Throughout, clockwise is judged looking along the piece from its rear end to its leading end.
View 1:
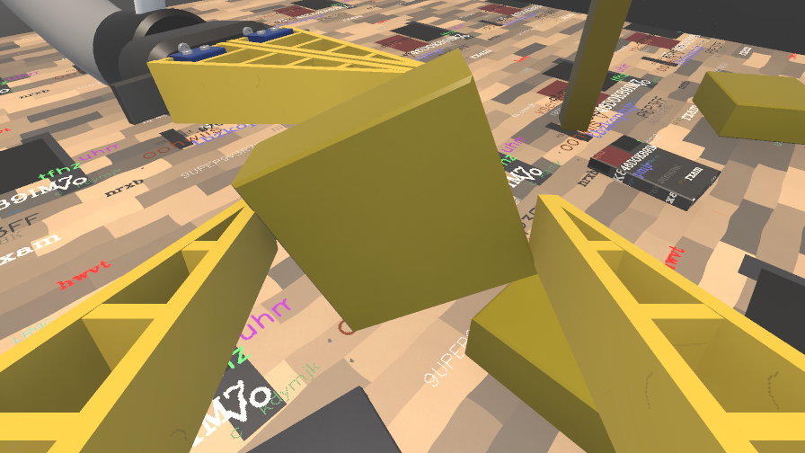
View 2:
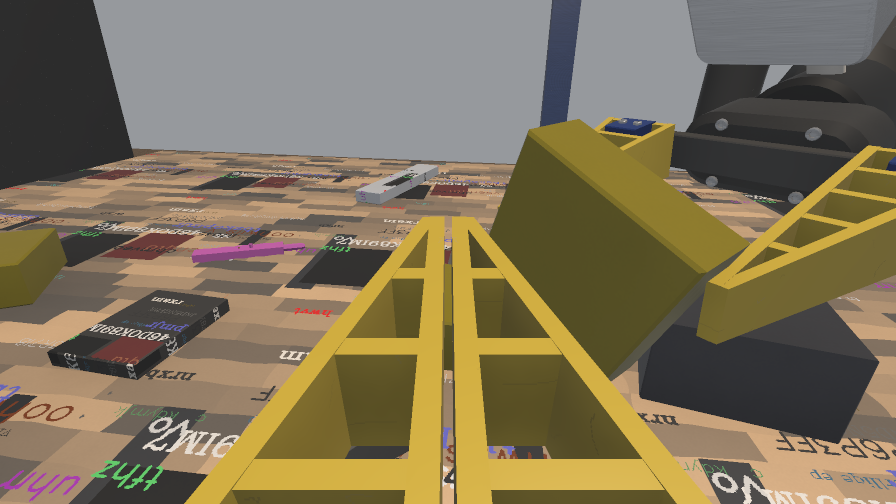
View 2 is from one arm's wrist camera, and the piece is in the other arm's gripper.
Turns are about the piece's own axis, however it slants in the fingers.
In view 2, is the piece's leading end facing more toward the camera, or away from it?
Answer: toward
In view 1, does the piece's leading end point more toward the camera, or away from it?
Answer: away
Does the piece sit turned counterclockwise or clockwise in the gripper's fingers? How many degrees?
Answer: counterclockwise, 24.4 degrees
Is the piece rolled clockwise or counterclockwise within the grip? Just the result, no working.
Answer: counterclockwise
